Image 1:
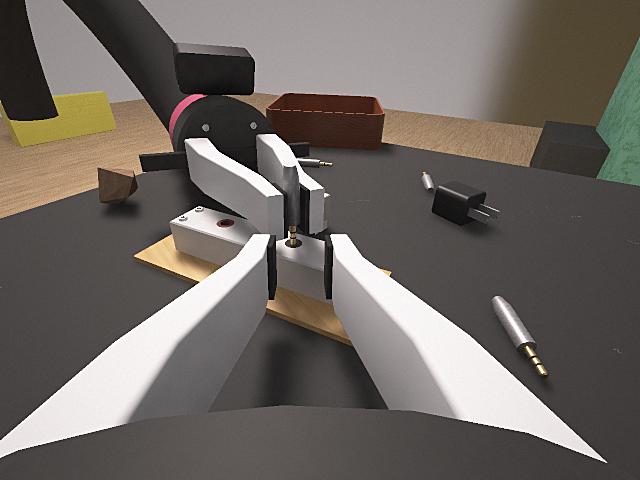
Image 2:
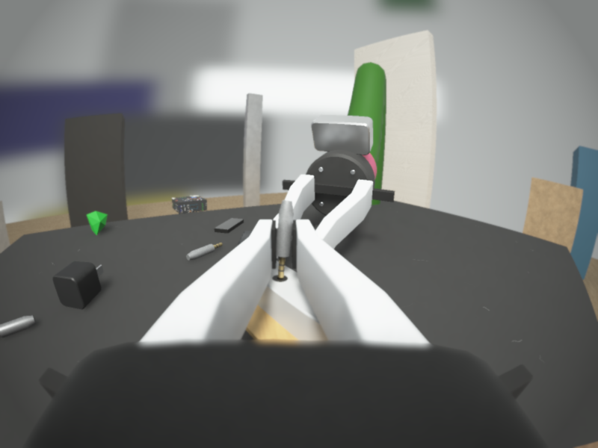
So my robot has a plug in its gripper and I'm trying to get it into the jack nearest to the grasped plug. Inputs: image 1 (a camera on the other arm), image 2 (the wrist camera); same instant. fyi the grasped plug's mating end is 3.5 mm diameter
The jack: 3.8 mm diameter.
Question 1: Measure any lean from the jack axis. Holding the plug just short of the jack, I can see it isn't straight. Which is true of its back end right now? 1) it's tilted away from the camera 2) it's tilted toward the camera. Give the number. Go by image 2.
1
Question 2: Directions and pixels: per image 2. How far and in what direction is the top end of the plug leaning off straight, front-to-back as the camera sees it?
4° away from the camera
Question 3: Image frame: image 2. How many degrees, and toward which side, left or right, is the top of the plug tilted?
3 degrees, right
